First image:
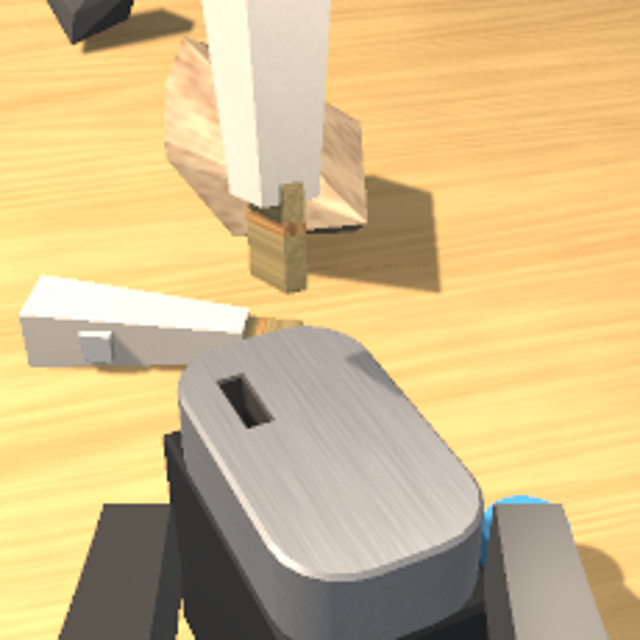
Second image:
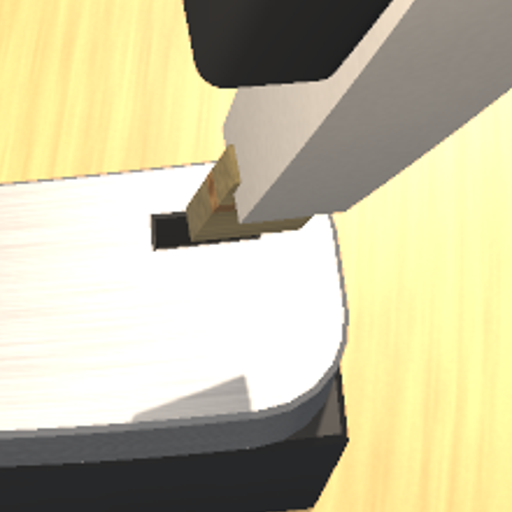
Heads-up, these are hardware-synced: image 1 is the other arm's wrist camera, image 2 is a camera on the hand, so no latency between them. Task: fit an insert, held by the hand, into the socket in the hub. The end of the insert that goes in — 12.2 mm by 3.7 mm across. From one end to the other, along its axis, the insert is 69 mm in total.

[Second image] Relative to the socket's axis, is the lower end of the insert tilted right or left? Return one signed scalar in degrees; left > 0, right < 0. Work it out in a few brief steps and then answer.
Lower end at [242, 220]
30 mm back along its center line: [344, 93]
If it were straight, that would be at [247, 68]
The difference has a component of 96.4 px right
At about 12.05 px/mm, that's 96.4 / 12.05 = 8.0 mm
Its top leans asin(8.0 / 30) = 15° that way, so its lower end points left
So: +15

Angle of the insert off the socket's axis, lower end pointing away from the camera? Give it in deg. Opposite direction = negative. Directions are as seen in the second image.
+4

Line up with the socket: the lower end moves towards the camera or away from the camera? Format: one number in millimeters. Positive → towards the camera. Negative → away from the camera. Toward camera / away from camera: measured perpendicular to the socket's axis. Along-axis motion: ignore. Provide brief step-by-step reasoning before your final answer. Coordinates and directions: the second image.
The second image: lower end at [242, 220], socket at [205, 226]
The first image: lower end at [278, 282], socket at [244, 400]
Let g be the gap along the axis, d the offset away from the second image's camera, and s the offset to the right in the second image
s ≈ 4.1 mm
In the second image it looks 0.5 mm out along the axis: 0.41 g + 0.91 d - 0.03 s = 0.5
In the first image it looks 17.9 mm out along the axis: 0.77 g - 0.15 d + 0.62 s = 17.9
Solving: g = 18.5 mm, d = -7.6 mm
So: -7.6

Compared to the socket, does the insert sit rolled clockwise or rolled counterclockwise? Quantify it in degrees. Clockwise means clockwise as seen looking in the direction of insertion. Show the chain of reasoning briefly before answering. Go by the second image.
Across its lower end, its midline runs from [239, 204] to [245, 236]
Matched to the socket, that would run from [240, 204] to [243, 236]
So it's rolled about 5° counterclockwise
So: 5° counterclockwise

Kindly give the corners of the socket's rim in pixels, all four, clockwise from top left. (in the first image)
[219, 381], [241, 375], [271, 419], [248, 426]

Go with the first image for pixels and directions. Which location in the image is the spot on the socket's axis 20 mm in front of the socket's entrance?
[238, 297]

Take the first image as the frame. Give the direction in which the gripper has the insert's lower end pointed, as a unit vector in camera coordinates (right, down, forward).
[0.03, 0.93, 0.38]

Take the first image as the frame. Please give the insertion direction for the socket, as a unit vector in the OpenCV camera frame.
[0.00, 0.79, 0.62]

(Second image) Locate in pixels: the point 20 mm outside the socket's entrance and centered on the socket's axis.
[203, 150]

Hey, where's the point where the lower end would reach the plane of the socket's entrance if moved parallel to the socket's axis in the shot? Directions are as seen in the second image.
[238, 283]

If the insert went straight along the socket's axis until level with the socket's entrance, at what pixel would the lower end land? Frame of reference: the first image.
[281, 375]

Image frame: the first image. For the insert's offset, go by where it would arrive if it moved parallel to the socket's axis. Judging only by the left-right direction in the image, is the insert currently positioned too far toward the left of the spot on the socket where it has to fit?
No

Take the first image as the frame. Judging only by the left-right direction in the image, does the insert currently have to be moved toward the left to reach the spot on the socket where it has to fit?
Yes
